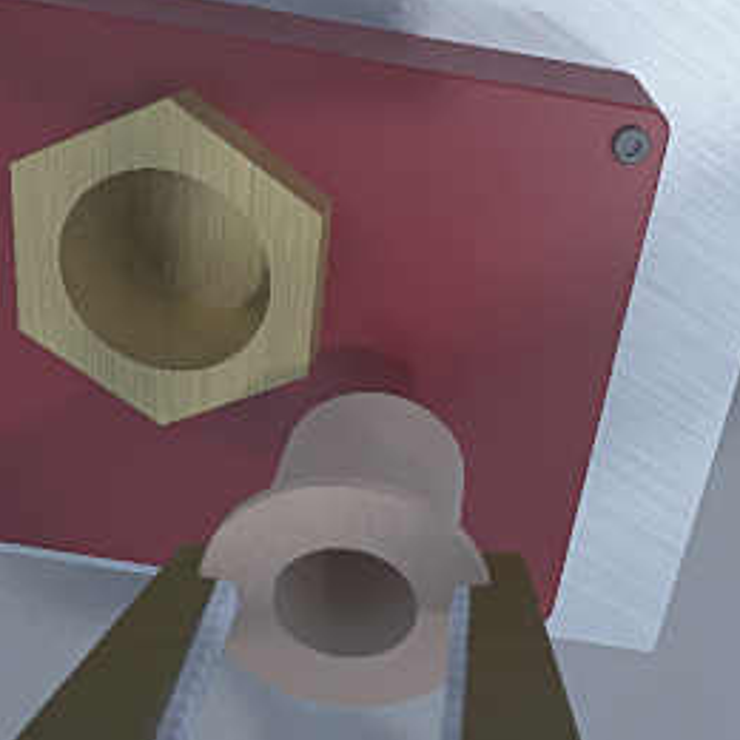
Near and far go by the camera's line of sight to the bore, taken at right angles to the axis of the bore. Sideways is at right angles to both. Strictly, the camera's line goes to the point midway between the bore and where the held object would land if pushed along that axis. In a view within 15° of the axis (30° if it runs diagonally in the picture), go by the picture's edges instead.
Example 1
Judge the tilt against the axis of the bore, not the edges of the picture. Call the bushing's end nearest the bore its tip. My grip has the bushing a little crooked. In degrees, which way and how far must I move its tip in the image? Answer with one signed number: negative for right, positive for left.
-3°

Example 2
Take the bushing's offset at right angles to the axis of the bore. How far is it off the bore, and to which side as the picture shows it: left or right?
40.4 mm to the right

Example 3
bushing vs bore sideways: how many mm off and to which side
40.4 mm, right

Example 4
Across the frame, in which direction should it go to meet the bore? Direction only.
left

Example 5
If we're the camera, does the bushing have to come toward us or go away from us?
toward us

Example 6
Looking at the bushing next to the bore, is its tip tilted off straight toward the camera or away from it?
Its tip is tilted off toward the camera.

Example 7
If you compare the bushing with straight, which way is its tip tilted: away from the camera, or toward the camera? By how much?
Toward the camera, 4 degrees
